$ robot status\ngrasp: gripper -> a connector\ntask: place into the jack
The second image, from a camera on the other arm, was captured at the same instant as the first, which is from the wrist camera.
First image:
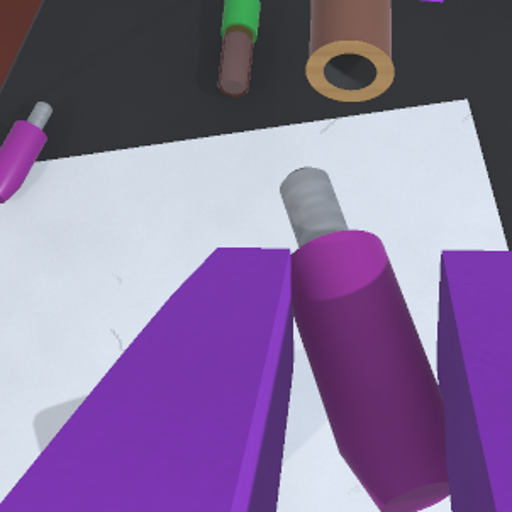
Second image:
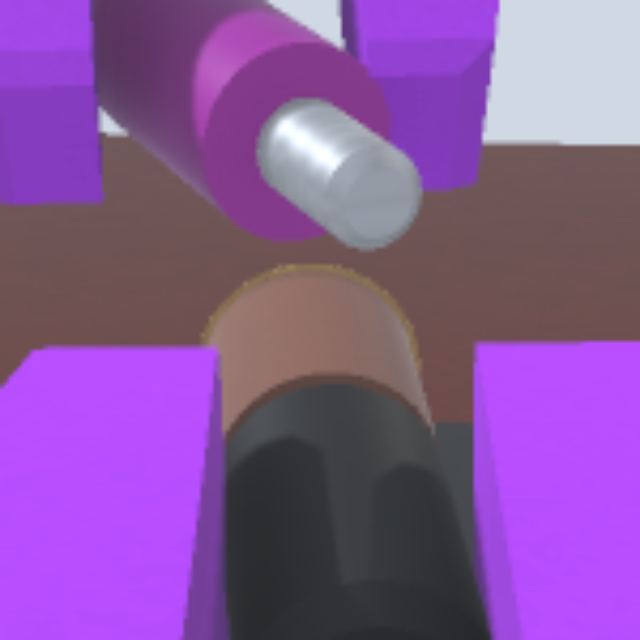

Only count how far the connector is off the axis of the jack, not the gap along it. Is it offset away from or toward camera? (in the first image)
Toward
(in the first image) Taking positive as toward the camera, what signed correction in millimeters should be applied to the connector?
-1.9 mm
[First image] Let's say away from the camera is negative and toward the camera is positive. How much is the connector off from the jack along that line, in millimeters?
+1.9 mm
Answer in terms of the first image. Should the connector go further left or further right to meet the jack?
right
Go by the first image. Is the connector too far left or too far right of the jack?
left
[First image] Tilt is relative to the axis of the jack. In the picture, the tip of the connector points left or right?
left
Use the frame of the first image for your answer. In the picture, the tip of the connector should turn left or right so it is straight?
right
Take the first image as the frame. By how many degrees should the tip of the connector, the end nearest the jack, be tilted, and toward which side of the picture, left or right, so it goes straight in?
18.3° to the right
